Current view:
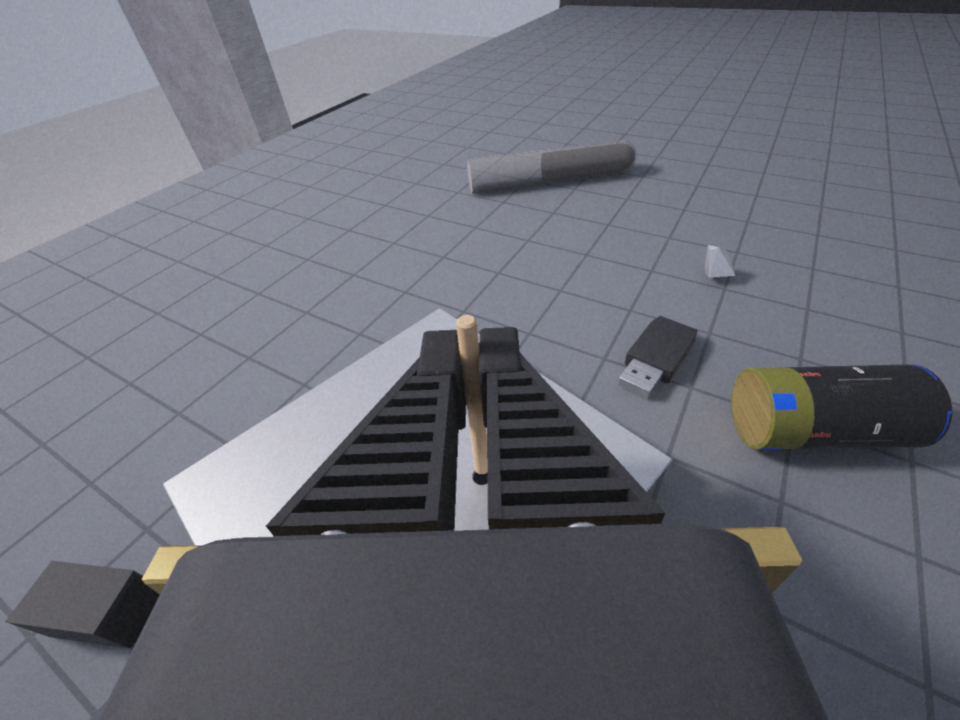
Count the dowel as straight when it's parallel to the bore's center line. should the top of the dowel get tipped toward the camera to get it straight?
yes
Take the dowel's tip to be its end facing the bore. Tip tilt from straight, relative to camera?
3° toward the camera.
